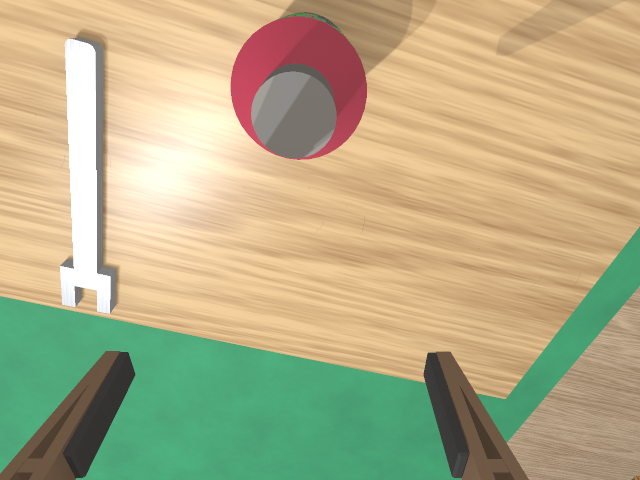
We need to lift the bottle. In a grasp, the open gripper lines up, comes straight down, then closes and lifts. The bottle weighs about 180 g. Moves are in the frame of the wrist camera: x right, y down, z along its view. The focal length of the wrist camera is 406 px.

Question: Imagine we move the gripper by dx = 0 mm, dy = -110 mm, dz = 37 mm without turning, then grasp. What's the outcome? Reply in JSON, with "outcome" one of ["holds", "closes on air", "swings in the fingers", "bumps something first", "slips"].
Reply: {"outcome": "closes on air"}

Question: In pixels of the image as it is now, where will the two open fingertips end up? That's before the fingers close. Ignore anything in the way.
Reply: (182, 15) and (398, 16)

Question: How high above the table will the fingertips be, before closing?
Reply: 104 mm
